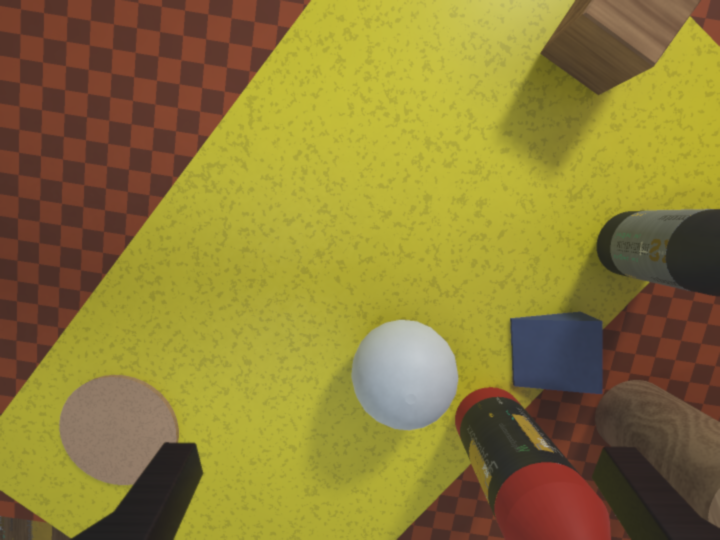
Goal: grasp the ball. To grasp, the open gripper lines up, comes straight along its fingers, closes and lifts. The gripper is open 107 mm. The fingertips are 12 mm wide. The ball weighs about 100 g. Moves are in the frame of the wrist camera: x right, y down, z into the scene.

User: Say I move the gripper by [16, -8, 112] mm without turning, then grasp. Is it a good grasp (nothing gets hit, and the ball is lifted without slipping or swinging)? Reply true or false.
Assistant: false
